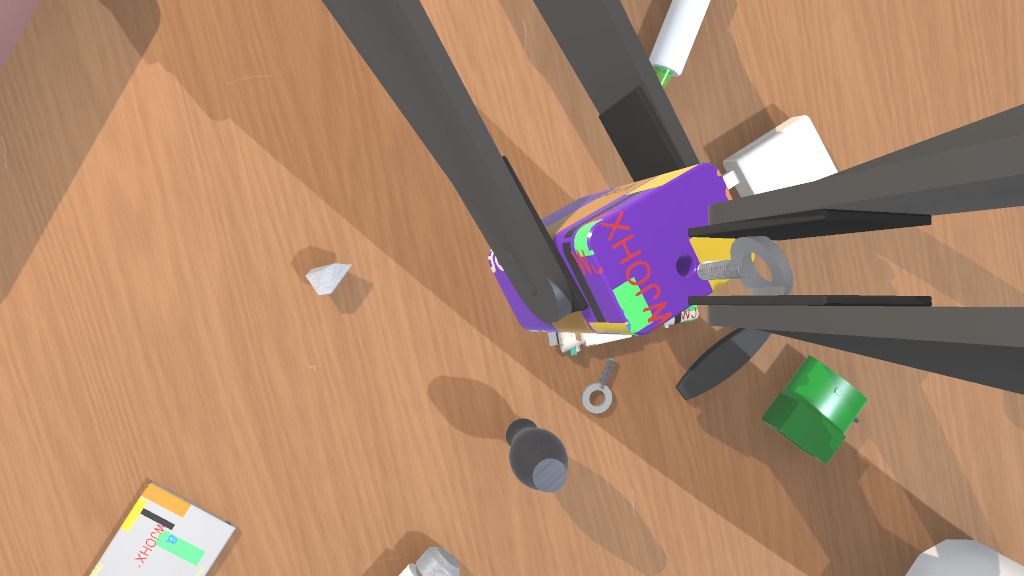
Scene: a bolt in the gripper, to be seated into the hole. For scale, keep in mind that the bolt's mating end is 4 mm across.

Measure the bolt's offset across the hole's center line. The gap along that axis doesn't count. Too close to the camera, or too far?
Too far.

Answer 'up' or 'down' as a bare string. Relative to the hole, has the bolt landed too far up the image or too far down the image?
down

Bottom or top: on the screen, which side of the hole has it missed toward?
bottom

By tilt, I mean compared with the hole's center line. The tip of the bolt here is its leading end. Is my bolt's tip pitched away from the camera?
Yes.

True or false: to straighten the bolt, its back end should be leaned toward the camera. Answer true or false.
false

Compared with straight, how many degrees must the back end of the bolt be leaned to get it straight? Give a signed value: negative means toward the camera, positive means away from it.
+2°
